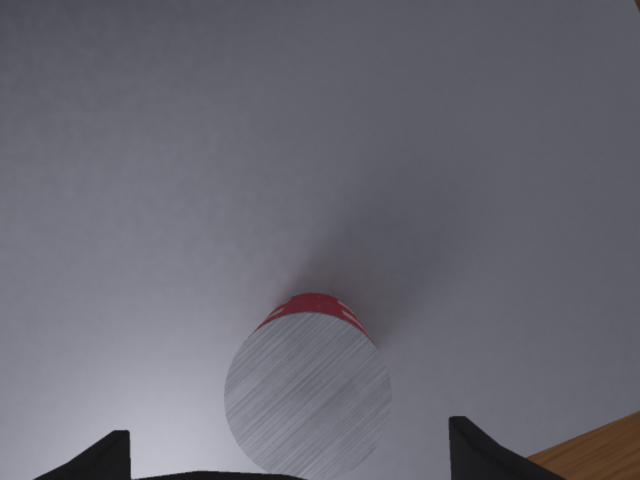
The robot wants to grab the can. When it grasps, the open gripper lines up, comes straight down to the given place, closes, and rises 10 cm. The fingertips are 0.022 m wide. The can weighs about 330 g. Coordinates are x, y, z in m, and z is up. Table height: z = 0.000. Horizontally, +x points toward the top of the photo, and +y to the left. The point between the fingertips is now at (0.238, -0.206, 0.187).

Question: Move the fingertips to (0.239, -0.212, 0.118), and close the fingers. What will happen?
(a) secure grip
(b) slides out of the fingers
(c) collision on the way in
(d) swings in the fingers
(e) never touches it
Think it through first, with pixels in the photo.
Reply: Open fingertips: (207, 397) and (420, 388)
Their height above the table: 0.118 m
Way in: clear.
The fingers overlap it by 0.004 m from their tips.
Width at the pads: 0.065 m
Once gripped, the pads press on it head-on.
Weight: about 330 g
Center of mass: (310, 365), 0.001 m horizontally from the middle of where it's gripped
The pads can hold that.
Answer: a
